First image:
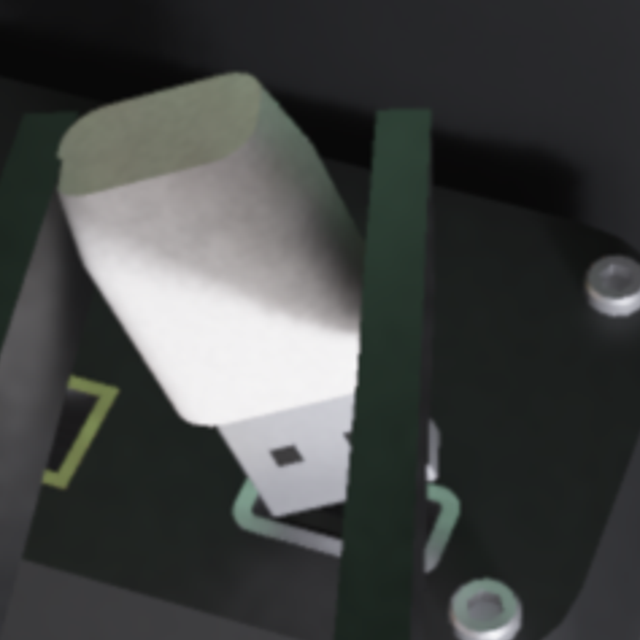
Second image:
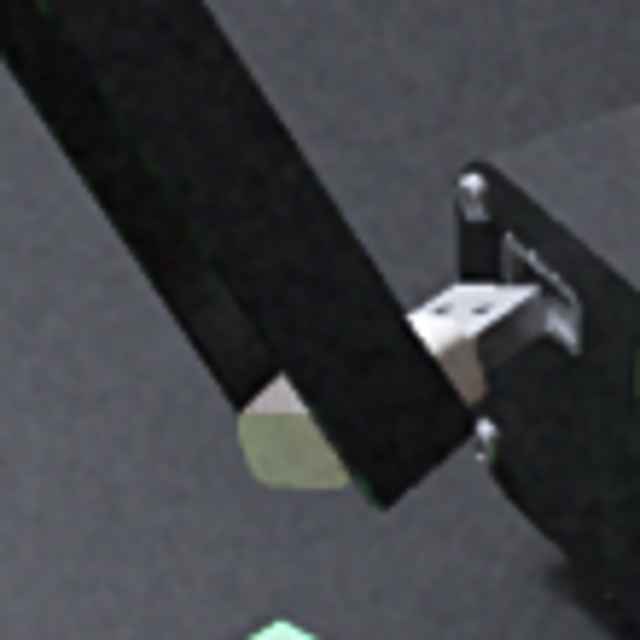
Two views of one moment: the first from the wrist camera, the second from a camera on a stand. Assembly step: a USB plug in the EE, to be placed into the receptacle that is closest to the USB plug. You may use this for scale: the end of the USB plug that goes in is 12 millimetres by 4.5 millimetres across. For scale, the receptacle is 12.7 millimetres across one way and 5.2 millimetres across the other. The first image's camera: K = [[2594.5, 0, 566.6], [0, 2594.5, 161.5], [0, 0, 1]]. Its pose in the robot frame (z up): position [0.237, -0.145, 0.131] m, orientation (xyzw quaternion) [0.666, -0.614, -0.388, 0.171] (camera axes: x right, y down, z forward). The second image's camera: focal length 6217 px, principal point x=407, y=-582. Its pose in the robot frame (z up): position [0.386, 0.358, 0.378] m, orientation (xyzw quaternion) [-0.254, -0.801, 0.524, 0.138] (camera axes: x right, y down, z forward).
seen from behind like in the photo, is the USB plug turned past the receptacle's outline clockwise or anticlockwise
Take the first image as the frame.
anticlockwise
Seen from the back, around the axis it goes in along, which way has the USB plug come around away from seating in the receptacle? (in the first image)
Counterclockwise
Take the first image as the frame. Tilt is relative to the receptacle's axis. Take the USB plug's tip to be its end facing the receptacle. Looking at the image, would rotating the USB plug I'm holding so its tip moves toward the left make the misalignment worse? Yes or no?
No
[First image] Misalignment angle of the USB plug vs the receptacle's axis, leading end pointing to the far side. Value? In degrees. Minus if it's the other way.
-8
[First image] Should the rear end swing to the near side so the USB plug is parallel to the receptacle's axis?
yes
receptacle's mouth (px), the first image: x=346, y=509
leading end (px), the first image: x=356, y=475
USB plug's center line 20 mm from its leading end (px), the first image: x=241, y=277
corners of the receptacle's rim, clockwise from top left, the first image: x=275, y=456, x=445, y=503, x=419, y=563, x=247, y=514
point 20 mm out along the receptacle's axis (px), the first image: x=330, y=329
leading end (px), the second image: x=505, y=305
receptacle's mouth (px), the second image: x=541, y=294
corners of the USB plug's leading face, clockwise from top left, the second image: x=456, y=284, x=541, y=286, x=554, y=327, x=469, y=324
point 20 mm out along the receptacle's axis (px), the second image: x=369, y=354
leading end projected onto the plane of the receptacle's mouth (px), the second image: x=537, y=294
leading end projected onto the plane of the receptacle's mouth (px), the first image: x=359, y=507
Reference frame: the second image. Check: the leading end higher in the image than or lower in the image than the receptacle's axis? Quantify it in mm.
0.1 mm higher
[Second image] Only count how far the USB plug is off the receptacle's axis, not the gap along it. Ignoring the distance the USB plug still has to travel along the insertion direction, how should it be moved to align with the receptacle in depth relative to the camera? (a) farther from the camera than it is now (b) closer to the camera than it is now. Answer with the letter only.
b
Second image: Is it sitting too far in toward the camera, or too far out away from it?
Too far out away from it
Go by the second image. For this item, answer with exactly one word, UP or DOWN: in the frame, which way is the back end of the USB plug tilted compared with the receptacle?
DOWN
